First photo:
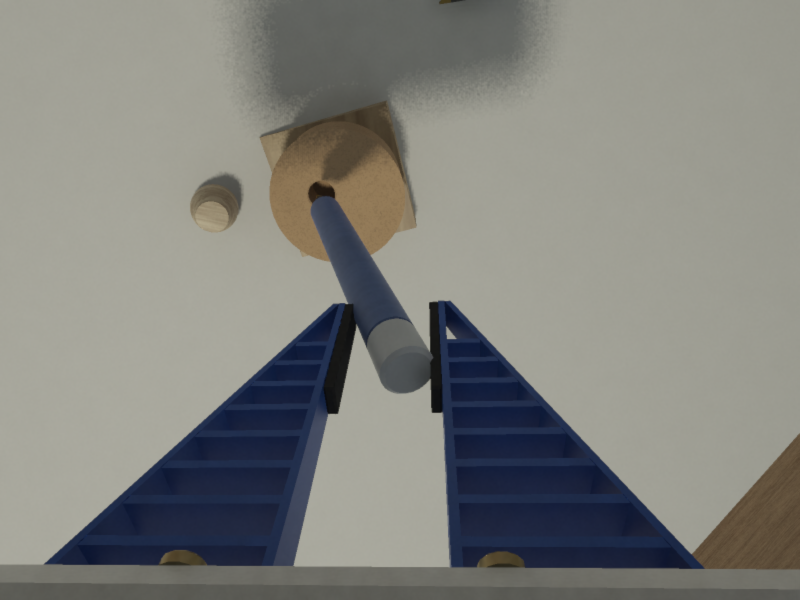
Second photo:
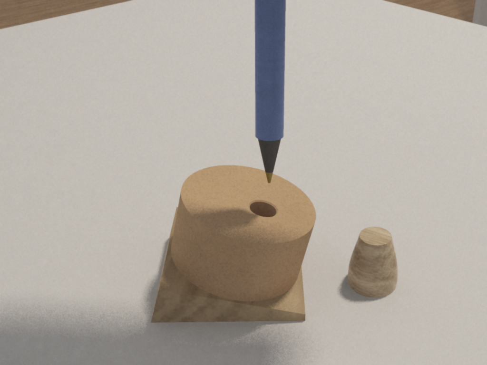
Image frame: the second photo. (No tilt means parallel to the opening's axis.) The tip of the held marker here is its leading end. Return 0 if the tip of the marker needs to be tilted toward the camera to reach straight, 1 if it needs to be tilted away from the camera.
1
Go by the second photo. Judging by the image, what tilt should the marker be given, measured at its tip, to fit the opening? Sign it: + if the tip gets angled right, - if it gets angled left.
-13°
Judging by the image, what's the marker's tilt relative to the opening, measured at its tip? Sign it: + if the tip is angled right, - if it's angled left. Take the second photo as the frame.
13°
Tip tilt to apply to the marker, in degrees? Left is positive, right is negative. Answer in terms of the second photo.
+13°
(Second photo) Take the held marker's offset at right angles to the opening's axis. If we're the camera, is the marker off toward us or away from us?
toward us
